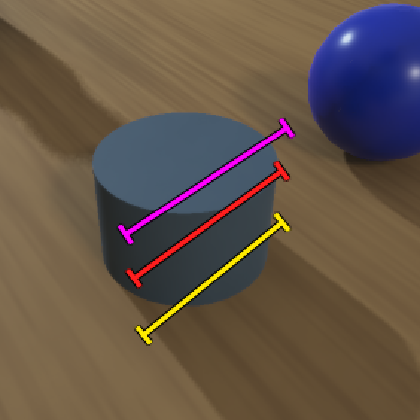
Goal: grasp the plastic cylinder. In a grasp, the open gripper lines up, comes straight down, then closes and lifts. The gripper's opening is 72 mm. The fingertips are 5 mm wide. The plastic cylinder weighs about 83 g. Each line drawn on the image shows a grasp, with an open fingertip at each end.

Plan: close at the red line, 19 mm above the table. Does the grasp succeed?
Yes
